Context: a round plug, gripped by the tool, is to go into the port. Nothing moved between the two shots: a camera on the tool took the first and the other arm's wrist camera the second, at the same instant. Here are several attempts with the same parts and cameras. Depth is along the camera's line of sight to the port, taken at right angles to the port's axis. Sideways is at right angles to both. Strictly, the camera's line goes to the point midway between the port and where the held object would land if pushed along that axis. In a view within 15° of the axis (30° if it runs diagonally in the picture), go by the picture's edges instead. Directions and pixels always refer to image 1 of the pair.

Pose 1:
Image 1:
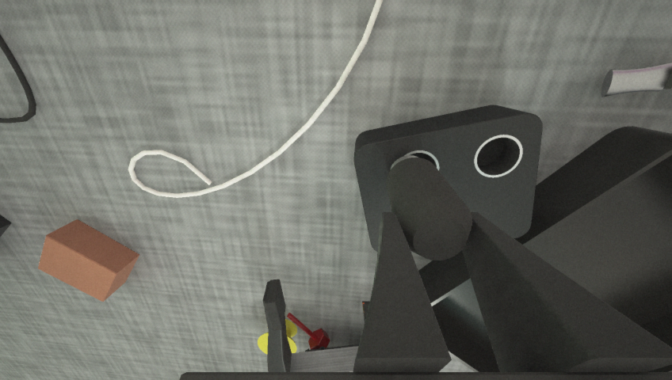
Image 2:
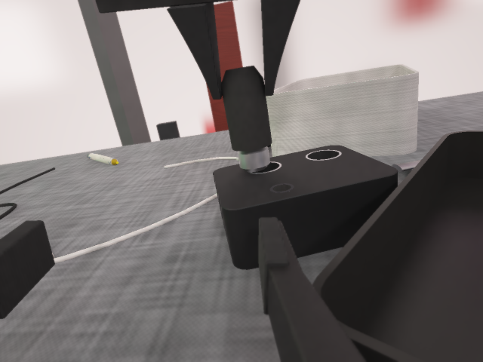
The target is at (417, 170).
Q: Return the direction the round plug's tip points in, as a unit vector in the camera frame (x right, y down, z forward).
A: [0.09, -0.43, 0.90]

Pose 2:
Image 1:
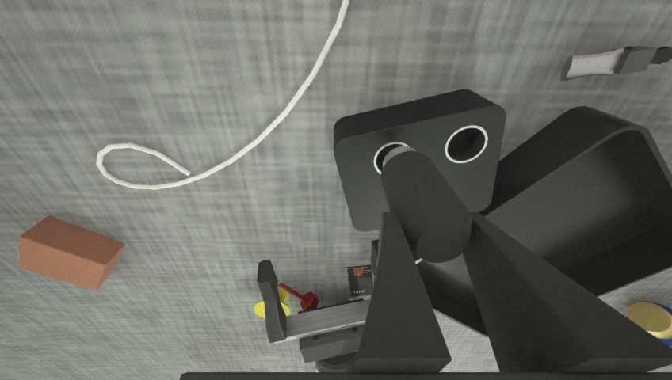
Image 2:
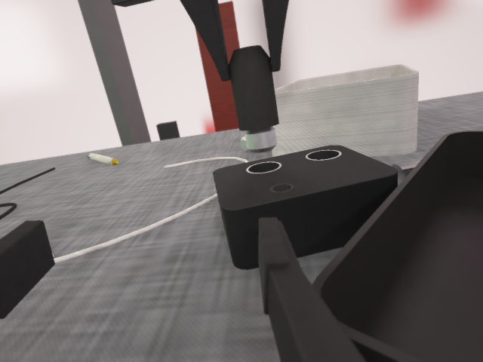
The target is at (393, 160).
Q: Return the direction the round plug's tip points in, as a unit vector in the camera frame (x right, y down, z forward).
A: [0.00, -0.54, 0.84]

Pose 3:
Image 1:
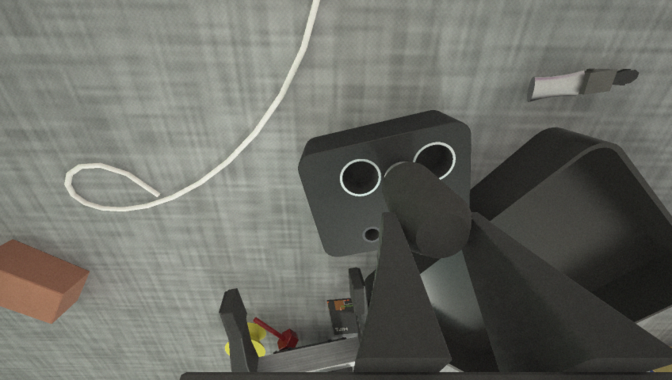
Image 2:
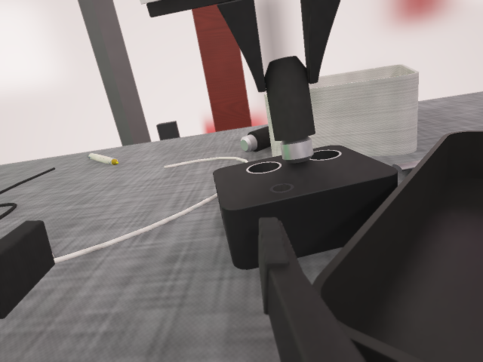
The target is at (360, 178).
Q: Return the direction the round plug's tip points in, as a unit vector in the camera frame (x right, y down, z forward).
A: [0.04, -0.35, 0.94]

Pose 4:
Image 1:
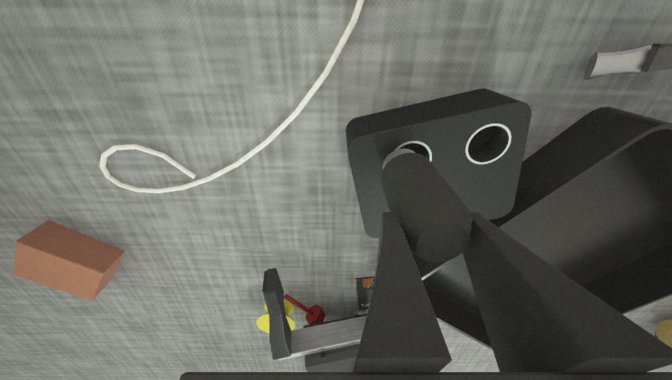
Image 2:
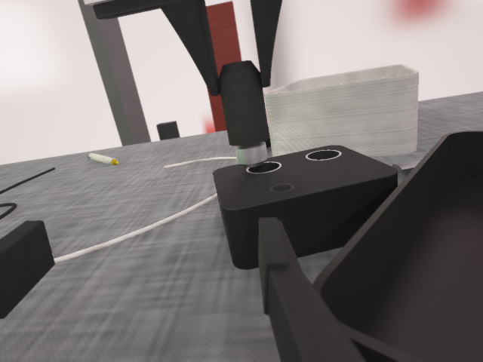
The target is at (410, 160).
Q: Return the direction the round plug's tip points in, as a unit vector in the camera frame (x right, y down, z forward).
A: [0.00, -0.51, 0.86]

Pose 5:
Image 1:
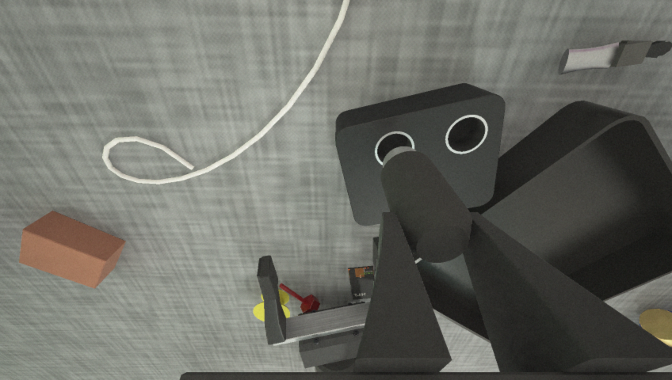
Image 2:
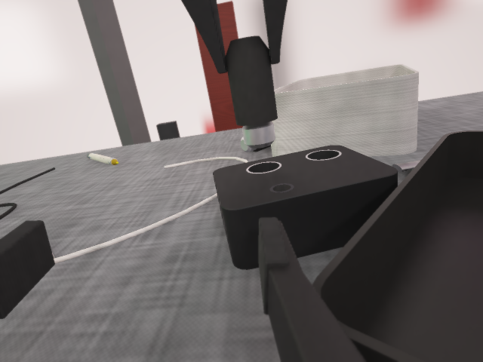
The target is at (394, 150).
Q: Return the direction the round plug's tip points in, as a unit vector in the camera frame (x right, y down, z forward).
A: [0.00, -0.54, 0.84]
